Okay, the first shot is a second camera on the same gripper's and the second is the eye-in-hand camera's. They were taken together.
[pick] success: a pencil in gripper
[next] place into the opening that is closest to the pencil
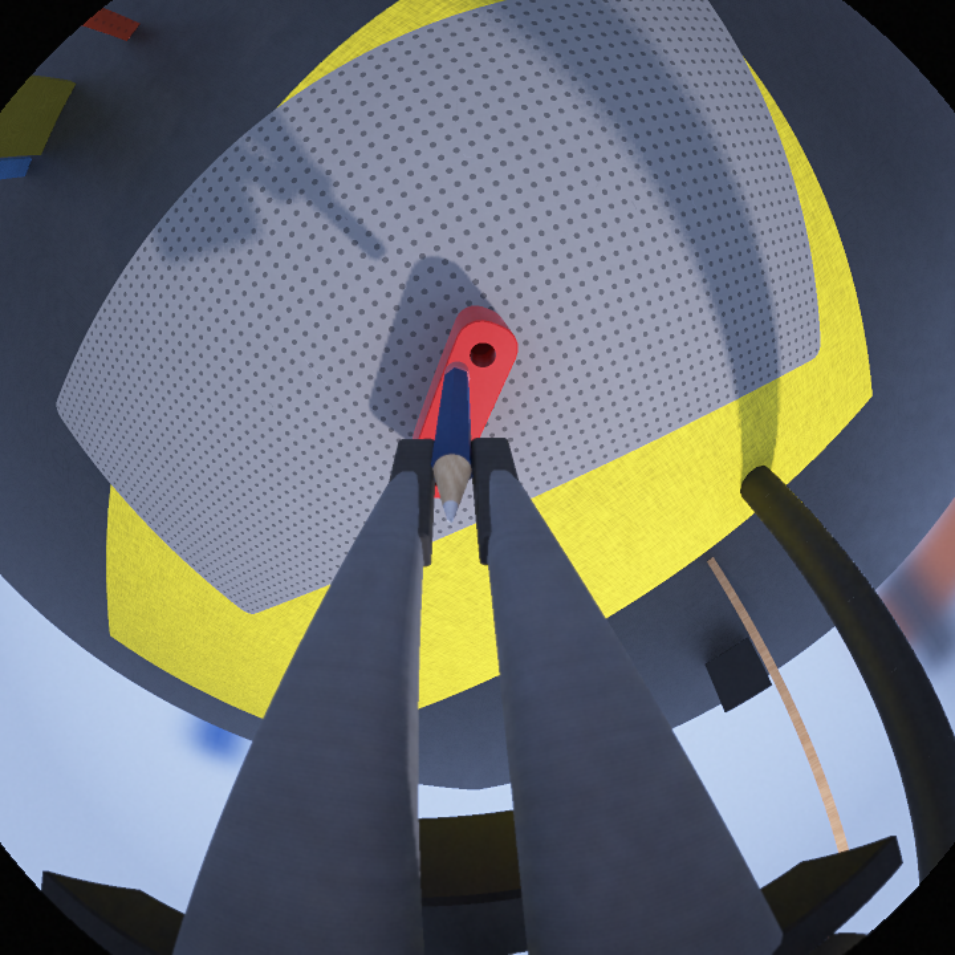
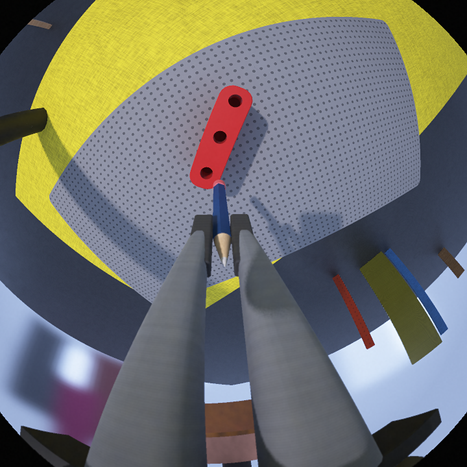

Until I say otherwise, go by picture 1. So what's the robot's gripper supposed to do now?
Move the pencil 12.0 mm to the right and 3.4 mm away from the viewer. Then push it straight in.
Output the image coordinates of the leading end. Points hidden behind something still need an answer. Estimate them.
[457, 372]
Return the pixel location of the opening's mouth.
[482, 355]
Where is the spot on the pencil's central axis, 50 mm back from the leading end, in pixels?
[454, 426]
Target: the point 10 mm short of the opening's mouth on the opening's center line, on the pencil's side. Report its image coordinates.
[484, 361]
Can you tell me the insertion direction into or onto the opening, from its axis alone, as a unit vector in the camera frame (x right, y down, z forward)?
[-0.06, -0.56, 0.82]
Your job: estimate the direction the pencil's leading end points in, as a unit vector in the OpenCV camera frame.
[-0.03, -0.55, 0.84]
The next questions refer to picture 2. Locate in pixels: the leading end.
[219, 184]
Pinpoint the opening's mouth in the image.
[206, 173]
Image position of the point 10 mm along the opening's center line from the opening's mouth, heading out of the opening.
[205, 176]
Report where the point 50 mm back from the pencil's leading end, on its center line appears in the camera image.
[221, 216]
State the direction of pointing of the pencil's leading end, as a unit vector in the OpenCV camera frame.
[-0.09, -0.58, 0.81]
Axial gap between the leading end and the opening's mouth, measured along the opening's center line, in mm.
30.6 mm
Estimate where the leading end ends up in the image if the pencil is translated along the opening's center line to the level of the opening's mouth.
[219, 174]
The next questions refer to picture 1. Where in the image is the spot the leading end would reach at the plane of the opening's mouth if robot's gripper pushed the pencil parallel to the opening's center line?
[456, 352]
